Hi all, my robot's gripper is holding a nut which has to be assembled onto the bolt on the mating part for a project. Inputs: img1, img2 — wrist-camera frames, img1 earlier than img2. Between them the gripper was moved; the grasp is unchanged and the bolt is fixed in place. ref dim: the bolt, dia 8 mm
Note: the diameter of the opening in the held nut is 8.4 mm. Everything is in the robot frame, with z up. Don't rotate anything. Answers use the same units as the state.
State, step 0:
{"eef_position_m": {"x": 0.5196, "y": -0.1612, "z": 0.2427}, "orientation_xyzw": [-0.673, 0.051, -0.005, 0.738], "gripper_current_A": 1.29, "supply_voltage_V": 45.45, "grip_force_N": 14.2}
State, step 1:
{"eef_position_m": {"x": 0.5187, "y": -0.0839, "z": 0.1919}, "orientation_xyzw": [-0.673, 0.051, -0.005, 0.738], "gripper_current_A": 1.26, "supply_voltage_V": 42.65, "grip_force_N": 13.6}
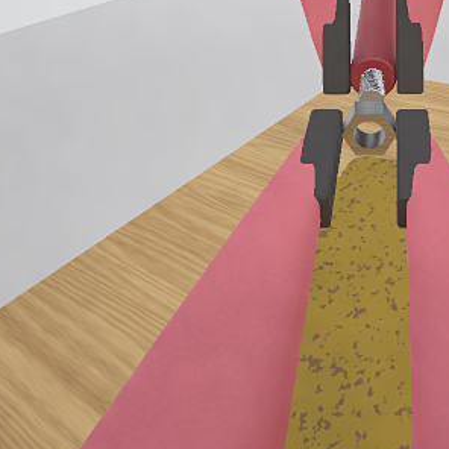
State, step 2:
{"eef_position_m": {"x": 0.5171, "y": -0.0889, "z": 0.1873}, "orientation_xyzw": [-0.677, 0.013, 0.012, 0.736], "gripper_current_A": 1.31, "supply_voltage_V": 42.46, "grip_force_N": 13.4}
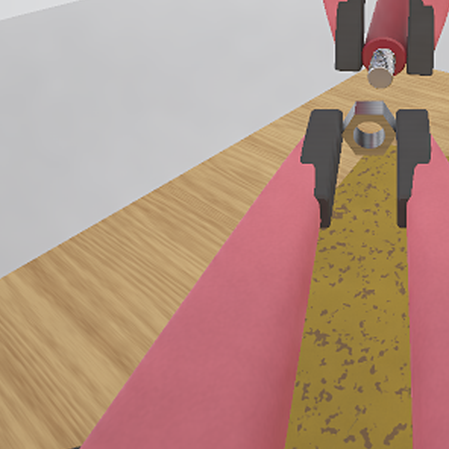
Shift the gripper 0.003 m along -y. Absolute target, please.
{"x": 0.5171, "y": -0.0919, "z": 0.1873}
